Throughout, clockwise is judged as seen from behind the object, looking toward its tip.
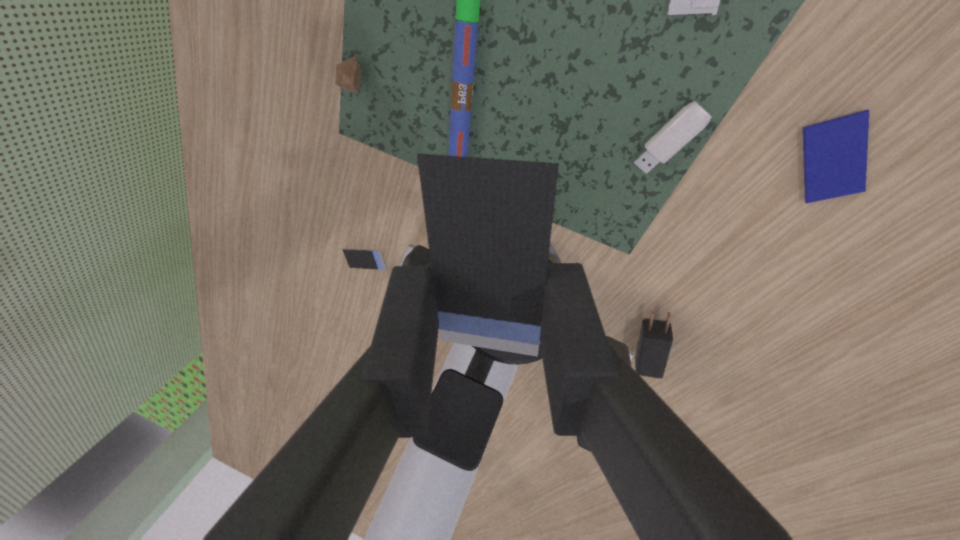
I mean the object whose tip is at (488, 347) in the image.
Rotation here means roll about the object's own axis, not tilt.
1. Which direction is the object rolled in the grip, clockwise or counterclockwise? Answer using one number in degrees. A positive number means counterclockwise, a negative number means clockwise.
-12.8
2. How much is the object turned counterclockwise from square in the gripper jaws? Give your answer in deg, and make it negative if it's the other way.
-12.8
